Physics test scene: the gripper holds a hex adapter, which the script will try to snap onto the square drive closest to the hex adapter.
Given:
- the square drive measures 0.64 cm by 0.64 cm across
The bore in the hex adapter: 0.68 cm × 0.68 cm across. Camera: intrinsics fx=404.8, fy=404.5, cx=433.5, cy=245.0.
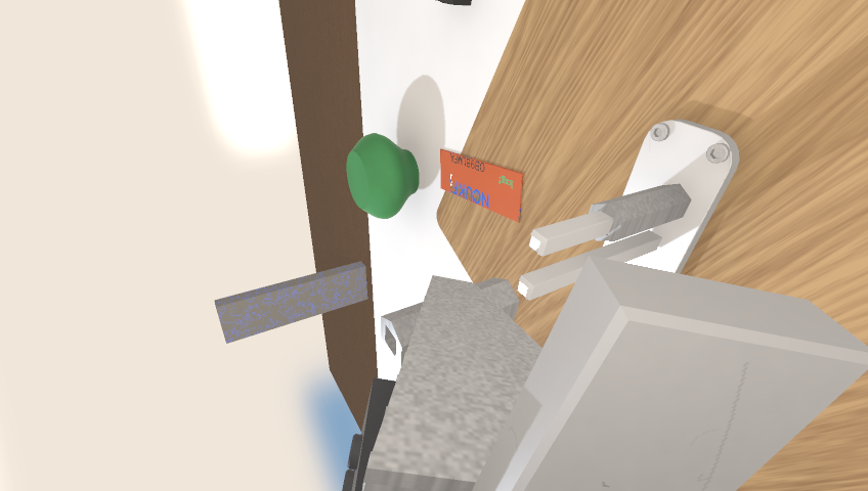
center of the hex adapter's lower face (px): (504, 297)
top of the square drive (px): (522, 288)
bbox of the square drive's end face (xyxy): [515, 278, 529, 299]
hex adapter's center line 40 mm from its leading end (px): (392, 340)
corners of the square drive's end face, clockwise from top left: (518, 278), (529, 287), (526, 299), (515, 290)
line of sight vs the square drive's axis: 52.3 deg
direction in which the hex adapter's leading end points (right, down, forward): [0.85, -0.23, 0.47]
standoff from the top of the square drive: 6.8 mm
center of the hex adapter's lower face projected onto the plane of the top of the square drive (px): (520, 291)
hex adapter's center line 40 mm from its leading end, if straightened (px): (392, 340)
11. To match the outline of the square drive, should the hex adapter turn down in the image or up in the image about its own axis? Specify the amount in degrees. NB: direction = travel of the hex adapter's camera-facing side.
down, 0.6 deg
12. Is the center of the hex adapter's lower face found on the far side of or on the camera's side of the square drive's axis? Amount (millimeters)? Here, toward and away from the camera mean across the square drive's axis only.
far side, 1.4 mm
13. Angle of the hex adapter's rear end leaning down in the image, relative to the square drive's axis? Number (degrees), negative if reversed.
0.0
